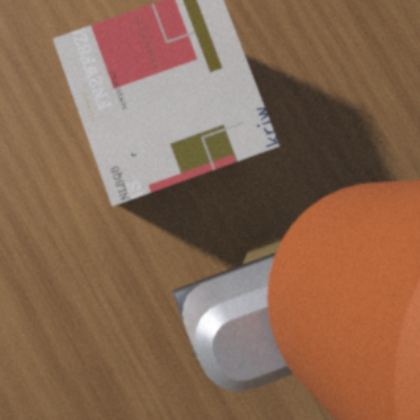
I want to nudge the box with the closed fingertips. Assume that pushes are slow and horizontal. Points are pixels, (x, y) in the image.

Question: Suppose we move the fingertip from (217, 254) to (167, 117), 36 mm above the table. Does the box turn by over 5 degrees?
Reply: No.
